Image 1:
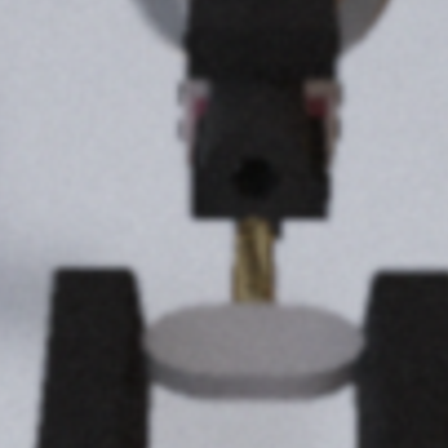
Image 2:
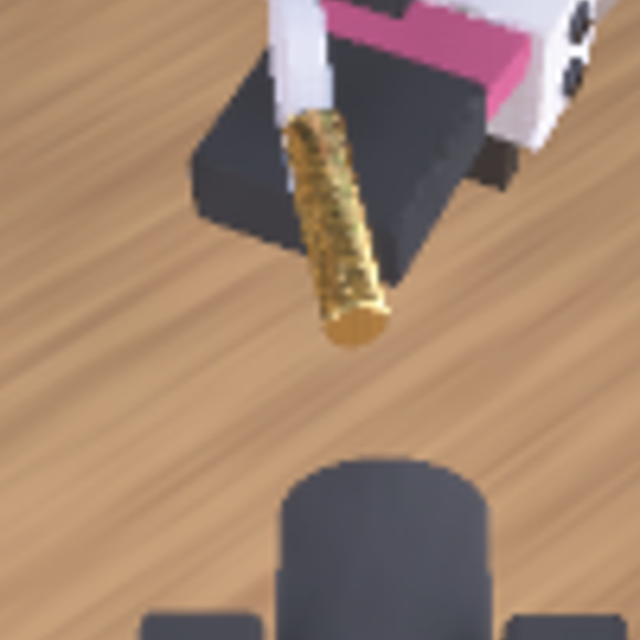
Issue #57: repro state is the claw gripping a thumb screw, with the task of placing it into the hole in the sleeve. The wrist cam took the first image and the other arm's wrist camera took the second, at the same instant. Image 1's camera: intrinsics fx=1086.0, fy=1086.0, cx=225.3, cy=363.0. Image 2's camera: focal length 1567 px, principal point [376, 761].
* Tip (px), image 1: [254, 237]
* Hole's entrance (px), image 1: [255, 179]
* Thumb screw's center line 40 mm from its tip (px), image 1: [252, 378]
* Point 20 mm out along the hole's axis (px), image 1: [254, 250]
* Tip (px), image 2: [356, 327]
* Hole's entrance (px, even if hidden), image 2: [384, 520]
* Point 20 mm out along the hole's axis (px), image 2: [385, 335]
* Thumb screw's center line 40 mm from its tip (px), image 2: [288, 22]
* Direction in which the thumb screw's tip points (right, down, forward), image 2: [0.18, 0.89, -0.43]
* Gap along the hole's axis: 20.7 mm
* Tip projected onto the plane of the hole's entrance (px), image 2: [353, 519]
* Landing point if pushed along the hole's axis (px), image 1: [254, 164]
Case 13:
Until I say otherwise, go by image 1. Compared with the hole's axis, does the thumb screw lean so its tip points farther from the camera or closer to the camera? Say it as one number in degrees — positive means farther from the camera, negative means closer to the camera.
11
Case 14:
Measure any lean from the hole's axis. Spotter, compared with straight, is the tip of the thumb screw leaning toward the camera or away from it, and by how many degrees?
Away from the camera, 11°
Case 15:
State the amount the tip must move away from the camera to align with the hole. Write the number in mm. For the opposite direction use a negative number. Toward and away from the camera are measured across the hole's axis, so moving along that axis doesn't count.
2.6
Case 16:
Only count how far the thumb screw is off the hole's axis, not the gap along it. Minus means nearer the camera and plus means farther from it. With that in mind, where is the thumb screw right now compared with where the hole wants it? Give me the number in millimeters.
-2.6 mm
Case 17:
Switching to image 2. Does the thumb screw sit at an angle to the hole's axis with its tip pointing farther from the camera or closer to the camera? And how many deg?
0°
